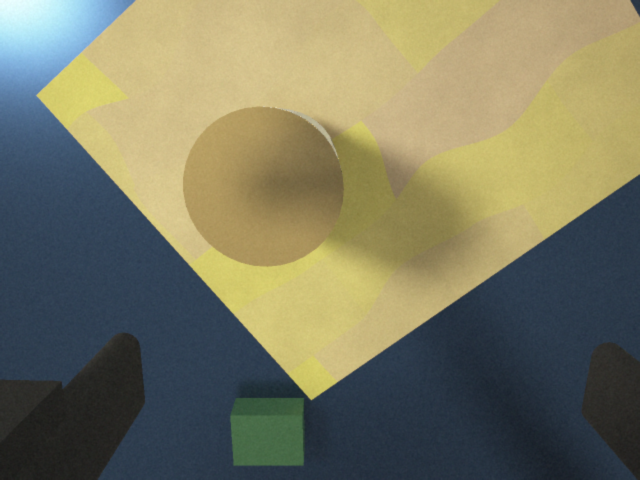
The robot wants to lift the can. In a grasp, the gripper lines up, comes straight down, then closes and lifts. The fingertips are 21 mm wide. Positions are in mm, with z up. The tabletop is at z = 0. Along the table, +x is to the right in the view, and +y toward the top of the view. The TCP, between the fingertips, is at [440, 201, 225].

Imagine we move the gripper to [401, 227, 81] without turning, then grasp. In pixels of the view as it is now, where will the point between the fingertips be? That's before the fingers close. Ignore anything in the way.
[267, 180]

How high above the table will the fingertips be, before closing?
81 mm

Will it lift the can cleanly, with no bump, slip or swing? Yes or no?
Yes
